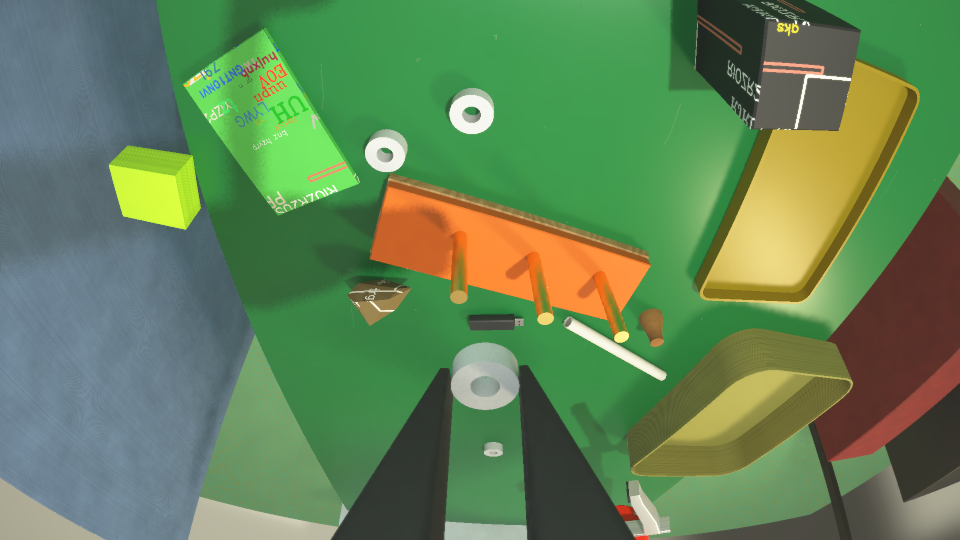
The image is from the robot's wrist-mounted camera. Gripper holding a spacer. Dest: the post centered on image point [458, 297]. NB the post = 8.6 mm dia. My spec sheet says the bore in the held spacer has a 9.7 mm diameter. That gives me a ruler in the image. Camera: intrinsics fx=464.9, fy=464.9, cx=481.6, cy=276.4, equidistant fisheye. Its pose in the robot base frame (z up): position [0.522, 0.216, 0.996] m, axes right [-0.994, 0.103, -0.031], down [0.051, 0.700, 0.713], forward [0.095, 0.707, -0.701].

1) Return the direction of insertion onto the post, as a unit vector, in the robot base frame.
[0.07, 0.15, -0.99]

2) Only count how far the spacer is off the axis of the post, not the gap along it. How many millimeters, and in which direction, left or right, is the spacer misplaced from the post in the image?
11 mm, right

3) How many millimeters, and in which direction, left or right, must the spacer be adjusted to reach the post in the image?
11 mm, left

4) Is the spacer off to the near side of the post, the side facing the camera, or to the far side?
near

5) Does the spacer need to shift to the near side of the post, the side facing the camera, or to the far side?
far

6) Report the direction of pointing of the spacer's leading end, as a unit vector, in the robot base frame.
[0.04, 0.24, -0.97]

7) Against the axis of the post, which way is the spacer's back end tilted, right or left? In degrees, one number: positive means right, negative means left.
-2

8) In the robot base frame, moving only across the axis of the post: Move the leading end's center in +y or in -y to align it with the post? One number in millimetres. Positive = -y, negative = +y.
-24

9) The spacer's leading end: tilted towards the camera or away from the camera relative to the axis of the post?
away

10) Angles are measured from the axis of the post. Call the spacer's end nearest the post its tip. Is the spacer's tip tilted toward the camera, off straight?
No.
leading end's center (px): (485, 367)
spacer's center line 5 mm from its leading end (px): (485, 377)
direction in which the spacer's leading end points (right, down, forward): [0.01, -0.52, 0.85]
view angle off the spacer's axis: 43°
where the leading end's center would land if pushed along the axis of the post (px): (480, 253)
